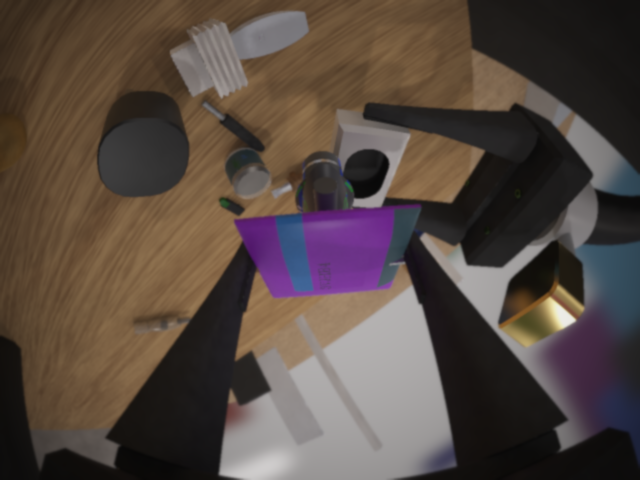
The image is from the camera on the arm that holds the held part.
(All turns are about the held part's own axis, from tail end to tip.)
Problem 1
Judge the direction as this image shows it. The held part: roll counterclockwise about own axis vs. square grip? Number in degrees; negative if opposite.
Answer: 0

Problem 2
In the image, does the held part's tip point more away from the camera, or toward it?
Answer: away
